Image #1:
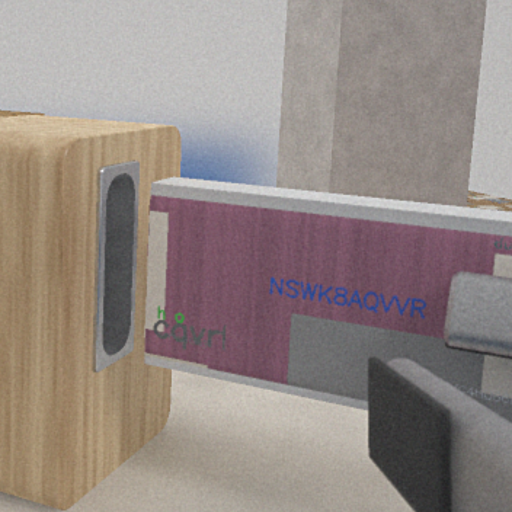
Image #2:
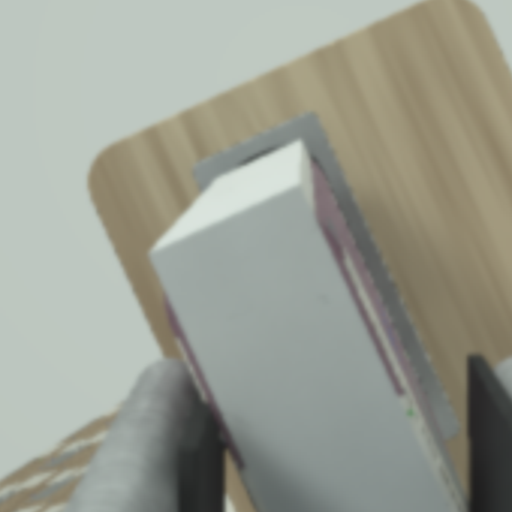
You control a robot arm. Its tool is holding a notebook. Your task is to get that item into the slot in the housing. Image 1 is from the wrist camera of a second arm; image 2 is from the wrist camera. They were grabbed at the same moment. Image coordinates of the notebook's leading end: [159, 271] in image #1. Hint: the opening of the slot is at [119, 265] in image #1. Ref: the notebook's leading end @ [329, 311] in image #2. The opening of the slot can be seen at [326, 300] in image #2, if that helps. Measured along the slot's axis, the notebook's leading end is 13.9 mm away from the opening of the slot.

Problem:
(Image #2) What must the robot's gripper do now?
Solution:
It's lined up and straight, so guide it straight in.
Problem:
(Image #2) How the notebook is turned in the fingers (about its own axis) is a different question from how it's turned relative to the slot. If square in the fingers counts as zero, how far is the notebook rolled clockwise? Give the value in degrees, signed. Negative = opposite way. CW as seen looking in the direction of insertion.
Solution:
-24.4
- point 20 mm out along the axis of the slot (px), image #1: [176, 274]
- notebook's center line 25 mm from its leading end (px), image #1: [235, 283]
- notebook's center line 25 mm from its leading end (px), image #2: [332, 336]
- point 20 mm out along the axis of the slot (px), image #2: [328, 317]
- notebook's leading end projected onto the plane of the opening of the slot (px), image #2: [328, 299]
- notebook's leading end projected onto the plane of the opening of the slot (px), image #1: [119, 264]
